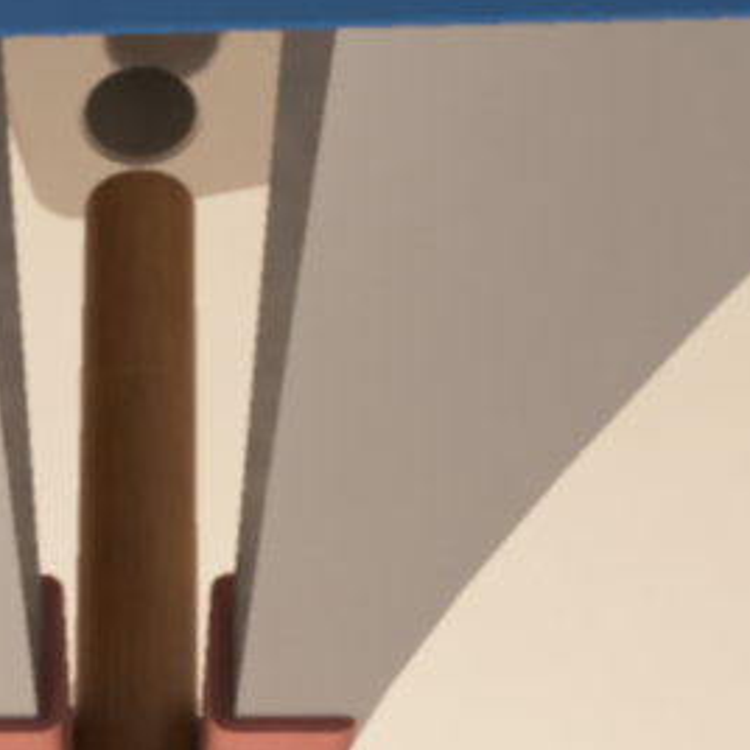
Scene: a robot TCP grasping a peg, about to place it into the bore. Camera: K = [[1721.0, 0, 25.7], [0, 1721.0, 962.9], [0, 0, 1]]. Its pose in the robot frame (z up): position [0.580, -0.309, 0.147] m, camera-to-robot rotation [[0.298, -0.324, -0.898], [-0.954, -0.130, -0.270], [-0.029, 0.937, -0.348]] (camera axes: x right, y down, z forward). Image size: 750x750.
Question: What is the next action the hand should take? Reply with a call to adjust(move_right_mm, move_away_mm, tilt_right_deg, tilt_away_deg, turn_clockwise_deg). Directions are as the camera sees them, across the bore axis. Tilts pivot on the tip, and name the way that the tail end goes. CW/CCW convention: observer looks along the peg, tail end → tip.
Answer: adjust(0.0, -0.1, 0, 0, 0)

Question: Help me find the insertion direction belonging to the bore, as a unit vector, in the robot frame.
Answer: [0.00, 0.00, -1.00]

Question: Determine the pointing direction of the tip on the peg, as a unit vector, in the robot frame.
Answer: [0.00, 0.00, -1.00]

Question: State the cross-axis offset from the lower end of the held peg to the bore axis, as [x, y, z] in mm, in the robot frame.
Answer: [0.1, 0.1, 0.0]
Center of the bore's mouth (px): x=140, y=117
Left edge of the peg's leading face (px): x=84, y=213
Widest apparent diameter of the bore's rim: 113 px
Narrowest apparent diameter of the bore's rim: 90 px
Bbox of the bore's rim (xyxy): [84, 70, 196, 161]
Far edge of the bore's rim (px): x=140, y=161
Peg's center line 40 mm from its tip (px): x=136, y=629
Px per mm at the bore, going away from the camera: 9.5
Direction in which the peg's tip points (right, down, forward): [0.03, -0.94, 0.35]
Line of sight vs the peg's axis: 46.0°
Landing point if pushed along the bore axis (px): x=140, y=118
